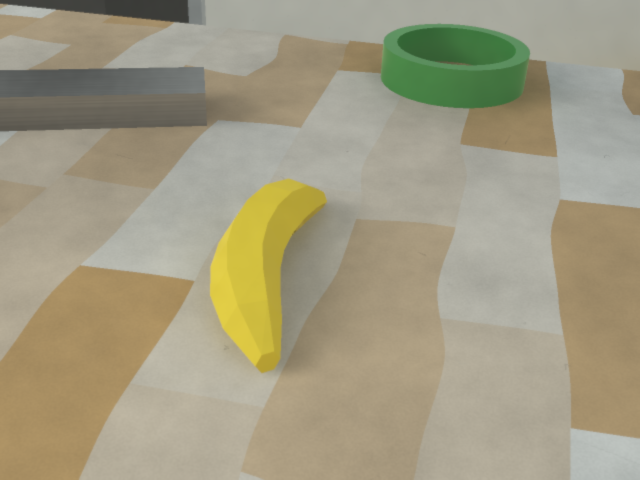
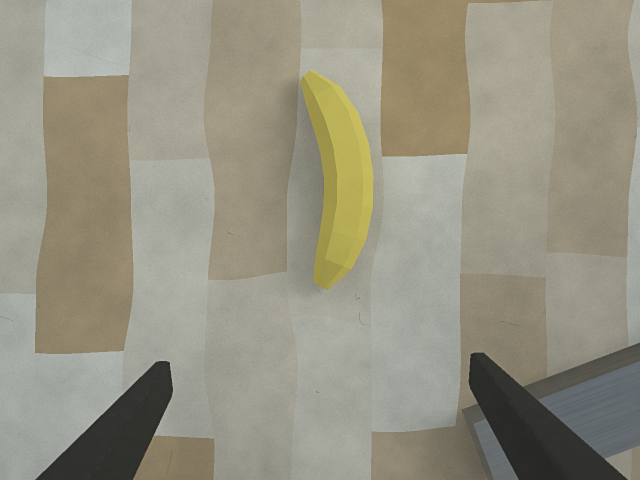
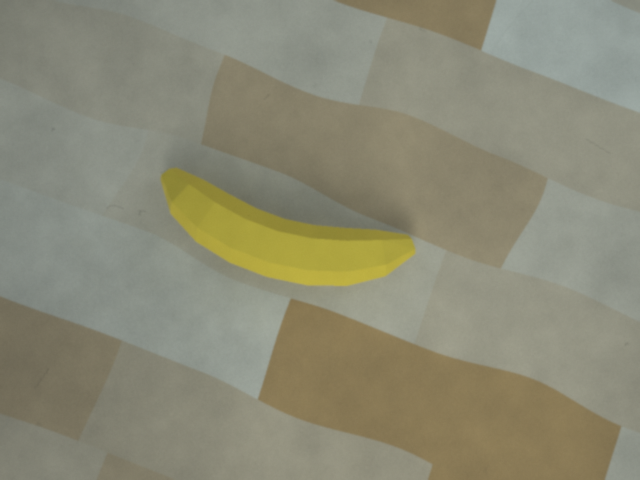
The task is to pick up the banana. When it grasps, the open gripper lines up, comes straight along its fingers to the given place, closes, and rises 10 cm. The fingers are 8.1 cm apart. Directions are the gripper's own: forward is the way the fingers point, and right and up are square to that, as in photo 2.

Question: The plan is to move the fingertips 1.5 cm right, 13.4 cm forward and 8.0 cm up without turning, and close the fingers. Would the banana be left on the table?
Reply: Yes.

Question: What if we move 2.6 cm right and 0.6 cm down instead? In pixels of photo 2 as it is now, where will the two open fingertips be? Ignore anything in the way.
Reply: (270, 394) and (563, 386)

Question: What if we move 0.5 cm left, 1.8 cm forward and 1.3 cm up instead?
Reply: (167, 306) and (436, 299)

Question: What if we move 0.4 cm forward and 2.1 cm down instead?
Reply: (183, 431) and (460, 424)

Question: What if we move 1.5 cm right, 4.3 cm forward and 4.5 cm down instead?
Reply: (256, 415) and (464, 409)

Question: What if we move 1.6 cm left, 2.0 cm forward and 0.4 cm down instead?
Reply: (140, 352) and (396, 345)

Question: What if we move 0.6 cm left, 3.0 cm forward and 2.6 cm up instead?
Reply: (170, 253) and (424, 247)

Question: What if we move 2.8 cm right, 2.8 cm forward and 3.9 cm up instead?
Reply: (276, 211) and (539, 204)
